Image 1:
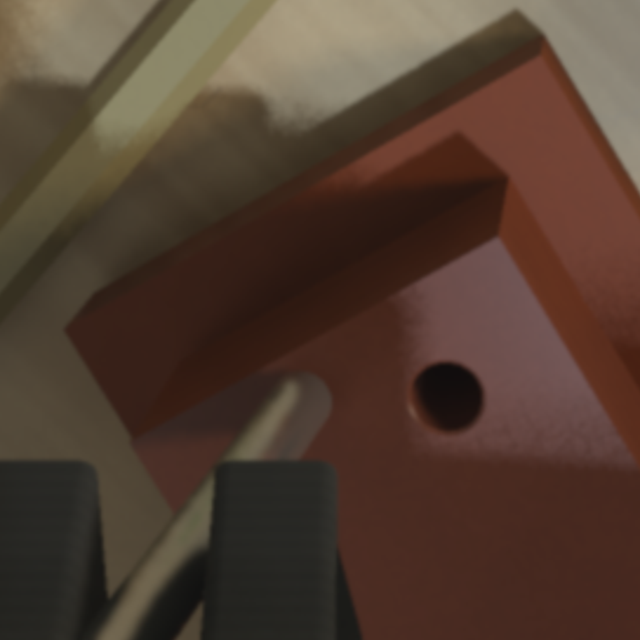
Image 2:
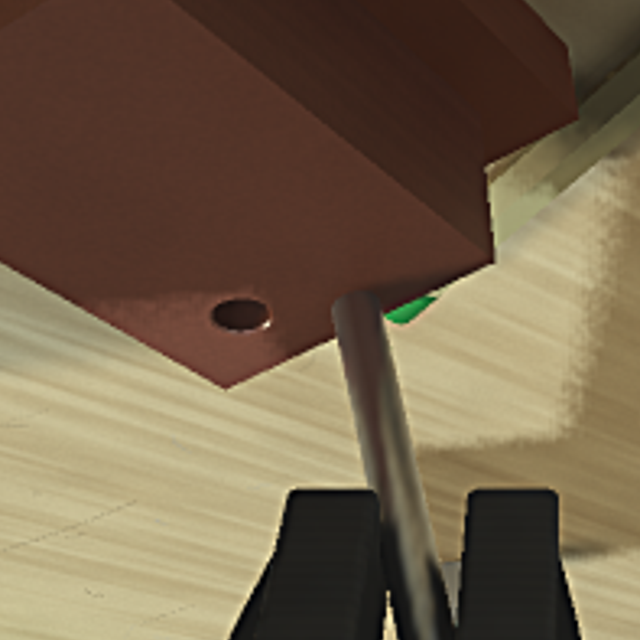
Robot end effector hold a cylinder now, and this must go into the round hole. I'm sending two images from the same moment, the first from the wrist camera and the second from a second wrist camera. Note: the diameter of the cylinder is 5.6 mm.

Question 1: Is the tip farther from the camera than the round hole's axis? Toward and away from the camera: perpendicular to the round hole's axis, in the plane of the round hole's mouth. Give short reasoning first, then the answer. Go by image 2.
Image 2: tip at (355, 306), round hole at (241, 316)
Image 1: tip at (302, 400), round hole at (446, 398)
Let g be the gap along the axis, d the offset away from image 2's camera, and s the offset to the right in image 2
s ≈ 12.9 mm
In image 2 it looks -1.2 mm out along the axis: 0.83 g + 0.56 d - 0.03 s = -1.2
In image 1 it looks 3.1 mm out along the axis: 0.35 g - 0.93 d + 0.05 s = 3.1
Solving: g = 0.6 mm, d = -2.4 mm
Final answer: no
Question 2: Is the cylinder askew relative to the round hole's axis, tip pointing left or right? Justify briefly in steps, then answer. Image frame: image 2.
Tip at (355, 306)
30 mm back along its center line: (405, 536)
If it were straight, that would be at (364, 552)
The difference has a component of 40.5 px right
At about 9.92 px/mm, that's 40.5 / 9.92 = 4.1 mm
Its back end leans asin(4.1 / 30) = 8° that way, so its tip points left
Final answer: left
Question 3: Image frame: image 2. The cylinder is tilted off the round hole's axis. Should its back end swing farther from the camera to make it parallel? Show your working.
If it were straight, the cylinder would be seen about 56° from end-on
It's seen about 52° from end-on
Its back end leans 56 - 52 = 4° closer to the camera, so its tip points farther from the camera
Final answer: yes
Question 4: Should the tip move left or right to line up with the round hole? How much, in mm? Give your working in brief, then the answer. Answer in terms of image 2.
Tip at (355, 306), round hole at (241, 316)
Gap along the axis ≈ 0.6 mm
Pushed straight in, it lands at (355, 302)
Its miss has a component of 114.5 px right
Scale that way ≈ 8.84 px/mm
Offset = 114.5 / 8.84 = 13.0 mm
Final answer: left, 13.0 mm
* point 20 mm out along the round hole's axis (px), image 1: (427, 485)
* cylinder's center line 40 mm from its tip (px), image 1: (141, 620)
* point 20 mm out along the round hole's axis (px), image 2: (237, 475)
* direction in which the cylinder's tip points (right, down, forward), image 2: [-0.26, -0.70, 0.67]
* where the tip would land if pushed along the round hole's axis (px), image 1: (303, 397)
